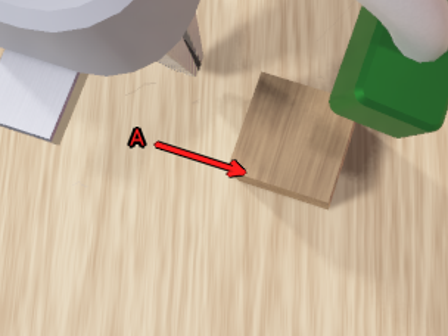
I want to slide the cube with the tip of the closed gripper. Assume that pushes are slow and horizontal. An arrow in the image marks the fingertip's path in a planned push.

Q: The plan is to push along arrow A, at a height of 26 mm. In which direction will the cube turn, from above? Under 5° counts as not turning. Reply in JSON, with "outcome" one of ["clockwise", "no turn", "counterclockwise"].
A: {"outcome": "counterclockwise"}
